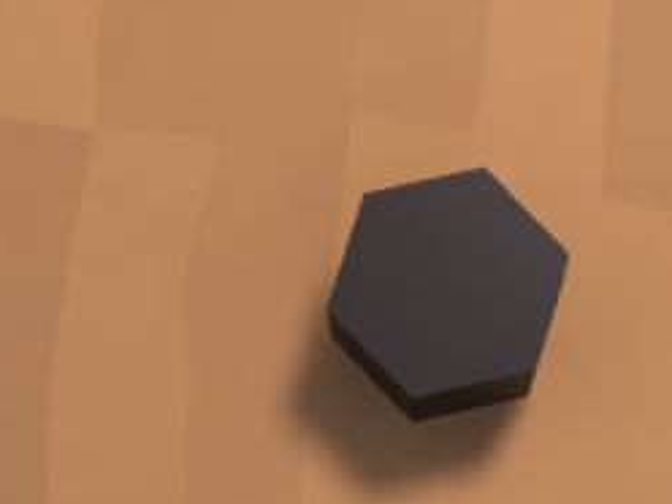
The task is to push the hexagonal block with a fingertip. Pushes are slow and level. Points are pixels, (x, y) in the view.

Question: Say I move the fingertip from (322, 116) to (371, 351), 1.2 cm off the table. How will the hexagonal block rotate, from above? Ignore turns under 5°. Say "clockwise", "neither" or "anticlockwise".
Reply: anticlockwise
